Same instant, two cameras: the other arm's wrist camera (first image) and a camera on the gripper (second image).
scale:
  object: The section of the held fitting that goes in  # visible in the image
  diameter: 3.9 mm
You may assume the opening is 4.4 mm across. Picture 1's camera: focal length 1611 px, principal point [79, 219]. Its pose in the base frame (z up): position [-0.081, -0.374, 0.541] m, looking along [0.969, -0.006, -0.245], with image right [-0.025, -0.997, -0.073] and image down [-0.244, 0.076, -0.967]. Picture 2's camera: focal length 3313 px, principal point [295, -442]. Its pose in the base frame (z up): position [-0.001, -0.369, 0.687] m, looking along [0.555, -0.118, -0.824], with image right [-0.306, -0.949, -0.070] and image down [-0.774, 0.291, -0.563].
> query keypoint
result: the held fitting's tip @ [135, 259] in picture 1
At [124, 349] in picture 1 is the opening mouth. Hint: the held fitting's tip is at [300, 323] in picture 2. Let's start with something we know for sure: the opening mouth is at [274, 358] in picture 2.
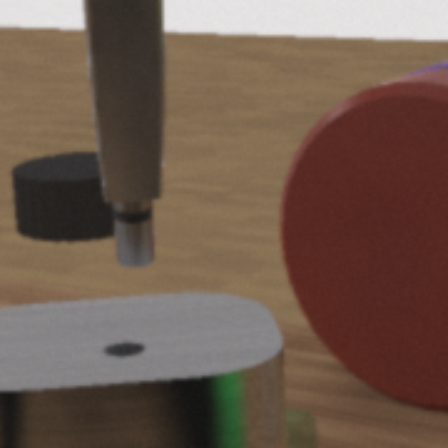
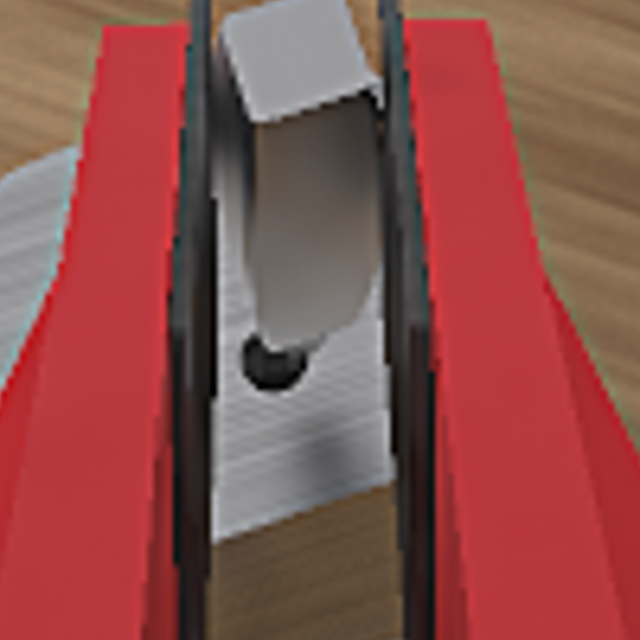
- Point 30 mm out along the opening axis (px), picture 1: [104, 60]
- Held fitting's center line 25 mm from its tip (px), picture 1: [123, 20]
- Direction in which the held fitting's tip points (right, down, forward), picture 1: [0.06, 0.90, 0.43]
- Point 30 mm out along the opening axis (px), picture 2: [233, 162]
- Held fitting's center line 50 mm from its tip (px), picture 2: [296, 114]
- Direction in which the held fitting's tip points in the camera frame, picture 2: [0.00, 0.41, 0.91]
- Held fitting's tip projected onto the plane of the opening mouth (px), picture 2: [311, 384]
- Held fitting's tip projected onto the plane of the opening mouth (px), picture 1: [142, 355]
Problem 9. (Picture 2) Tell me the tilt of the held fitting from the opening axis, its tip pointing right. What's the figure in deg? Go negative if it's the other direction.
-1.7
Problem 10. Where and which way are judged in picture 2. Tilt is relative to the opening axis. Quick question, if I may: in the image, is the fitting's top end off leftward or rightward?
It is off 1.7° rightward.
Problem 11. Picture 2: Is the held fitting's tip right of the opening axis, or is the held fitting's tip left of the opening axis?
Right
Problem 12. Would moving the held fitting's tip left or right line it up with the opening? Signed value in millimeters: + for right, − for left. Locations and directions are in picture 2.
-2.0
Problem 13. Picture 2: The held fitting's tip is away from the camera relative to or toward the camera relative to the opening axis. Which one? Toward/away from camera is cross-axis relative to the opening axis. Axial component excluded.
Toward
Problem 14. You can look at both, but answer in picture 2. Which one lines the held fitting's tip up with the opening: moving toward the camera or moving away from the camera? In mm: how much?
Away, 2.1 mm
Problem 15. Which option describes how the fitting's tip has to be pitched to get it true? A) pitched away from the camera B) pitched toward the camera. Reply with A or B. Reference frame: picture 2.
B
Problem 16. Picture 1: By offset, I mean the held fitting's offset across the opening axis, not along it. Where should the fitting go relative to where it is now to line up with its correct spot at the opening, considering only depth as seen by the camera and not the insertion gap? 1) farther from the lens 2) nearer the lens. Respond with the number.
1
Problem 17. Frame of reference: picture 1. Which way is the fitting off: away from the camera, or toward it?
toward
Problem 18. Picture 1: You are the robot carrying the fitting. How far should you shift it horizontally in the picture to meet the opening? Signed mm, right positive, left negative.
-1.8 mm
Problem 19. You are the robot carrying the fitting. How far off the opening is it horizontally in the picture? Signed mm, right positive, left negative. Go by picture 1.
+1.8 mm
